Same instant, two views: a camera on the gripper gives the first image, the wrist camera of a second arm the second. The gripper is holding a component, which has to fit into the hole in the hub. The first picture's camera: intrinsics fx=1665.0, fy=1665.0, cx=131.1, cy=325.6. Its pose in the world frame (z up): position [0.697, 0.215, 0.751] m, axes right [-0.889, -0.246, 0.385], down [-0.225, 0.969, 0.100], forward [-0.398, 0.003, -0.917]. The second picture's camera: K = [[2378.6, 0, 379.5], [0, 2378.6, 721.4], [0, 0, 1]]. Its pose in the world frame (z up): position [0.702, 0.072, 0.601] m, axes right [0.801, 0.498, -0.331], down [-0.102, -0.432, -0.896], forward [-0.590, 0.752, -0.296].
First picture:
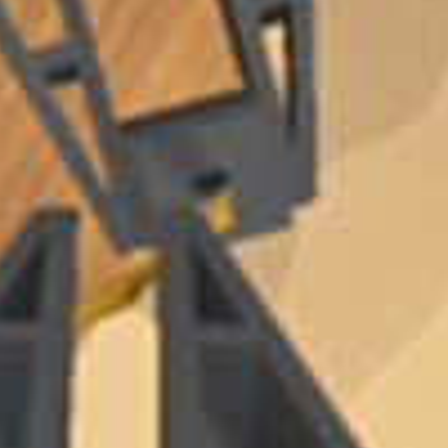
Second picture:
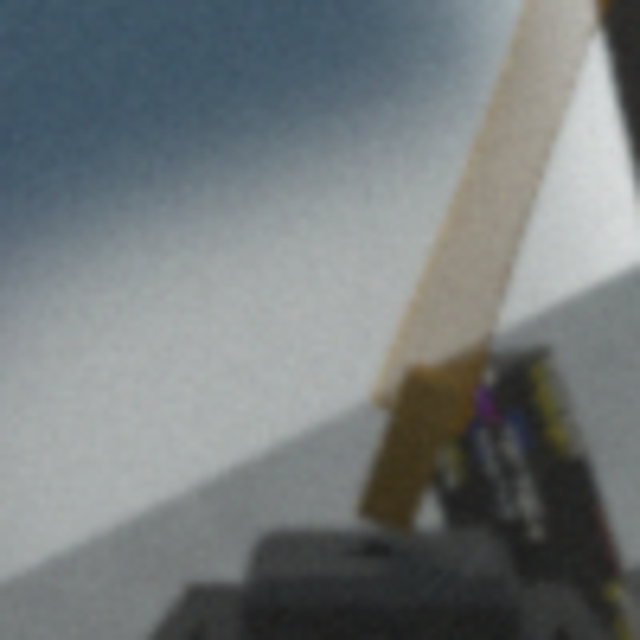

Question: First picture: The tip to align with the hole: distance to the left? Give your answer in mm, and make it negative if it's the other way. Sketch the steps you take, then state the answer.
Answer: Tip at (219, 210), hole at (213, 191)
Gap along the axis ≈ 1.6 mm
Pushed straight in, it lands at (217, 208)
Its miss has a component of 4.4 px to the right
Scale that way ≈ 8.04 px/mm
Offset = 4.4 / 8.04 = 0.5 mm
Final answer: +0.5

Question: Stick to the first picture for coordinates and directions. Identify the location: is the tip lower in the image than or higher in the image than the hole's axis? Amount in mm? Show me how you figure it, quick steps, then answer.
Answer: Tip at (219, 210), hole at (213, 191)
Gap along the axis ≈ 1.6 mm
Pushed straight in, it lands at (217, 208)
Its miss has a component of 16.7 px toward the bottom of the picture
Scale that way ≈ 8.02 px/mm
Offset = 16.7 / 8.02 = 2.1 mm
Final answer: lower, 2.1 mm
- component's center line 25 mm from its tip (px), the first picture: (169, 250)
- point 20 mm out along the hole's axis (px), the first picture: (235, 218)
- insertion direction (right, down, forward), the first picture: [-0.08, -0.23, 0.97]
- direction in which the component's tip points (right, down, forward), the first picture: [0.26, -0.24, 0.93]
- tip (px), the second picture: (379, 517)
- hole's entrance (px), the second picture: (379, 548)
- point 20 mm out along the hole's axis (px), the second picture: (379, 244)
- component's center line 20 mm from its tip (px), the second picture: (481, 236)
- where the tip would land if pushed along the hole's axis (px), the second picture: (379, 541)

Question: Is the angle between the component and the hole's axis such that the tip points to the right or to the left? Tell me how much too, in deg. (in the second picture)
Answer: left, 19°
